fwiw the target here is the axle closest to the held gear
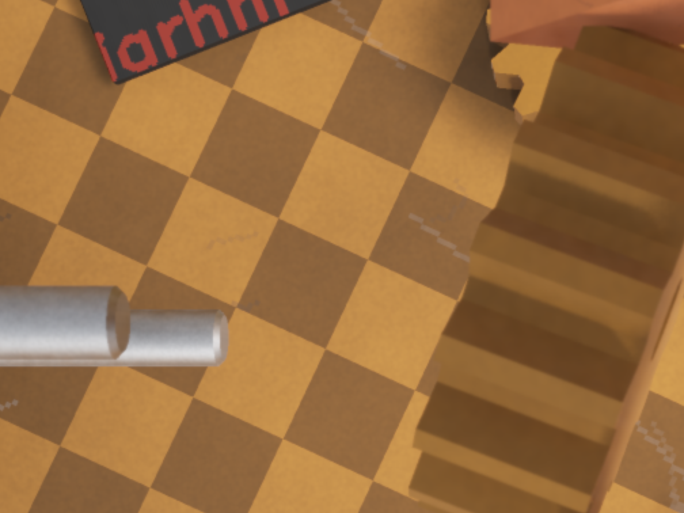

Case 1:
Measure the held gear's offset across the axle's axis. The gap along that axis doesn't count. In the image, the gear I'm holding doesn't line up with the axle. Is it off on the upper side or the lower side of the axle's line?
upper
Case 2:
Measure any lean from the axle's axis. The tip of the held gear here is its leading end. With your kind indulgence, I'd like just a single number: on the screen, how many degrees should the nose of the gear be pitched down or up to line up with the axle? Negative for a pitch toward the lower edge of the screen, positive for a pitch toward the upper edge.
-20°
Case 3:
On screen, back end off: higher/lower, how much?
Lower, 20°
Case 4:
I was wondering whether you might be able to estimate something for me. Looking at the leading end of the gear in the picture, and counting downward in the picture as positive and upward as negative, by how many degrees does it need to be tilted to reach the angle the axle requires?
+20°
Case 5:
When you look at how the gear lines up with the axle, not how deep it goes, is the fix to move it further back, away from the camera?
Yes
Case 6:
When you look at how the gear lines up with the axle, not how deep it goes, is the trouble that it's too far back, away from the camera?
No
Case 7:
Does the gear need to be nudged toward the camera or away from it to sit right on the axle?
Away from it
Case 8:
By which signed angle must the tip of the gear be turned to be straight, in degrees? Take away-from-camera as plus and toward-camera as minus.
-7°
